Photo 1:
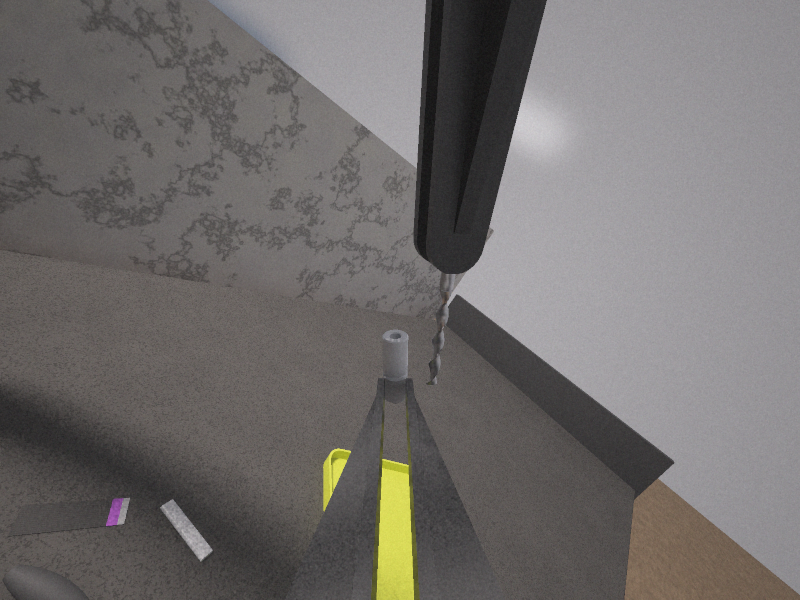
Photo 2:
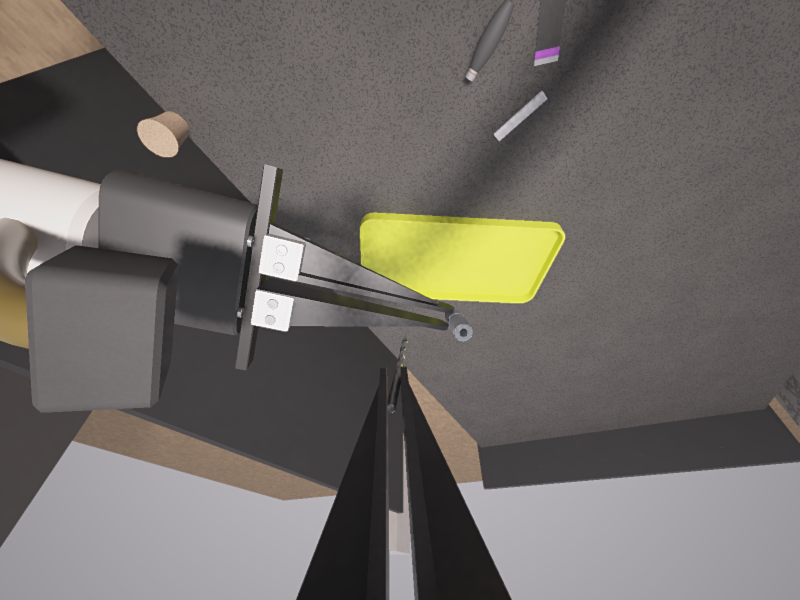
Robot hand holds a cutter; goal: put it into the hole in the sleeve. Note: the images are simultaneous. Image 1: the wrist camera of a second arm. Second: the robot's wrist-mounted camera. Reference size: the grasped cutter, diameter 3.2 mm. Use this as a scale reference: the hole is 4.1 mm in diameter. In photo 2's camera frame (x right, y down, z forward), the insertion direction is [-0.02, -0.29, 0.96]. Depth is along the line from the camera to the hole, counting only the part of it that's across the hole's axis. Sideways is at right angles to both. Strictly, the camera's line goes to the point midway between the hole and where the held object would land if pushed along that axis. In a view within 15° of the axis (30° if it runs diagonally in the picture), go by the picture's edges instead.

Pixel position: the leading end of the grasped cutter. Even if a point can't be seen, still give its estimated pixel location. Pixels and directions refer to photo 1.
[431, 383]
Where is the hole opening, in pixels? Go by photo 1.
[395, 335]
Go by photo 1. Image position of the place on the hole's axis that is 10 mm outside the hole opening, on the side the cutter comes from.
[395, 309]
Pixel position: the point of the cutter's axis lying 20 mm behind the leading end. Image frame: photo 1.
[440, 324]
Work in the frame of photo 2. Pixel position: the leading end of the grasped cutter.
[405, 339]
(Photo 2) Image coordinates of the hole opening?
[463, 332]
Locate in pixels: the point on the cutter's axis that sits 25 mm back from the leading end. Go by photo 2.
[400, 364]
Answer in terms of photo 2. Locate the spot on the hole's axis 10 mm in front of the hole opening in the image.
[468, 341]
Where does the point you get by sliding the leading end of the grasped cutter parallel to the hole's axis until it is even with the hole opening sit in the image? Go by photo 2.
[405, 338]
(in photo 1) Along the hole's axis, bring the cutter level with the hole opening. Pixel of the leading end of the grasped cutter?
[431, 383]
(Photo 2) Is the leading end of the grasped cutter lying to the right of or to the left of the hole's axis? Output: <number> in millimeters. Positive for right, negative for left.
-27.1
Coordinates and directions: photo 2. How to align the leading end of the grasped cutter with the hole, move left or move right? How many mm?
27.1 mm right
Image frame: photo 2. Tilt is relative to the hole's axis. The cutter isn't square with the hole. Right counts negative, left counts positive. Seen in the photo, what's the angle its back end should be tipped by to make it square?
-8°
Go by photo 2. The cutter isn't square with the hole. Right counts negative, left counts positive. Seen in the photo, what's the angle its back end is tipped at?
8°
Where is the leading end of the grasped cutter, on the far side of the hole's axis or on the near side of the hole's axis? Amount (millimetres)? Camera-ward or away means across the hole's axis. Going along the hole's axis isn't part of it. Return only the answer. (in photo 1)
25.4 mm to the near side
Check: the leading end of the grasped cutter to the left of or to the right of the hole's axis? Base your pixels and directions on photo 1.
Right
